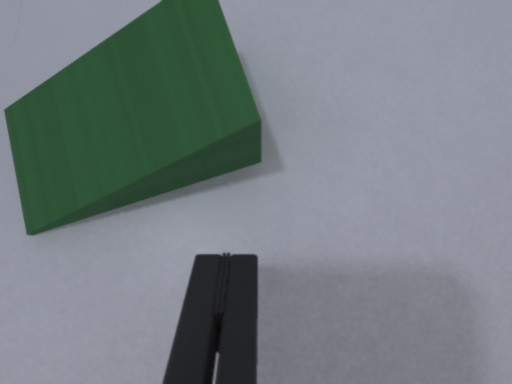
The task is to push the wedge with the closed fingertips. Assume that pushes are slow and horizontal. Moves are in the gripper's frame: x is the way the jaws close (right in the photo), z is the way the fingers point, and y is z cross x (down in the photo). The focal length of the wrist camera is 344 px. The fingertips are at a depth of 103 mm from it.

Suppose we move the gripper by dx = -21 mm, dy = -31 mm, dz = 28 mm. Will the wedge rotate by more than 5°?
No.
